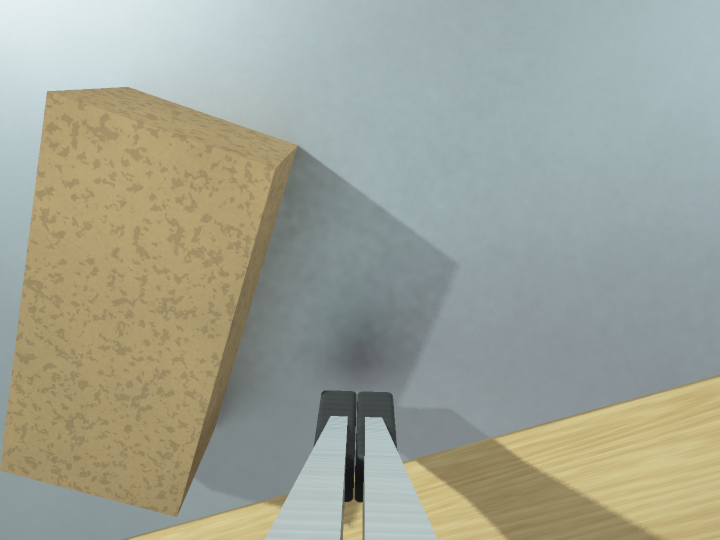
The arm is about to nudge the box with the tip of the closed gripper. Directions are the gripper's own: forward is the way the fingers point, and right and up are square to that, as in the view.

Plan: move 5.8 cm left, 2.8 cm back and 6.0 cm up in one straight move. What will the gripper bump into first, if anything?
The box
